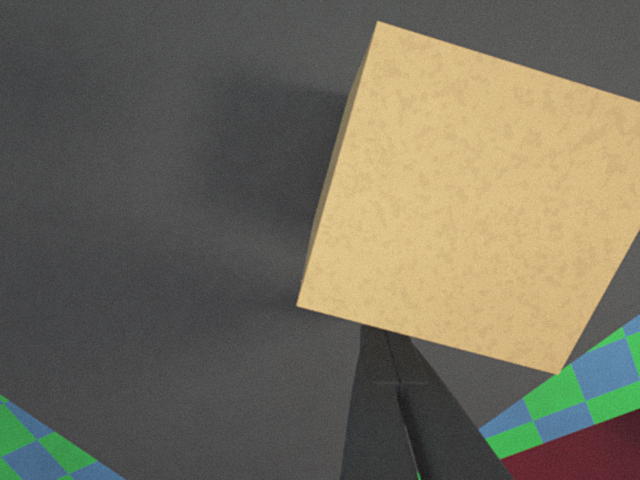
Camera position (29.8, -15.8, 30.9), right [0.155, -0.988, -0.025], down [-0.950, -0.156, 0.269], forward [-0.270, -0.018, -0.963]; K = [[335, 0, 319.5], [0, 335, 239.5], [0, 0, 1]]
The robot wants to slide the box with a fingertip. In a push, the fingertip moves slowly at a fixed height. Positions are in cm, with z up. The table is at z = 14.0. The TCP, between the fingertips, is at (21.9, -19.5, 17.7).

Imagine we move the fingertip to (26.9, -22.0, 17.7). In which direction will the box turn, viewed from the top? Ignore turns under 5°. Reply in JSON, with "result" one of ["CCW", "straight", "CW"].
{"result": "CCW"}

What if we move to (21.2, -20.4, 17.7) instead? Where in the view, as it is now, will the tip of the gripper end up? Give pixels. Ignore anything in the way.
(398, 358)

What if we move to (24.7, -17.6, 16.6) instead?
(350, 267)
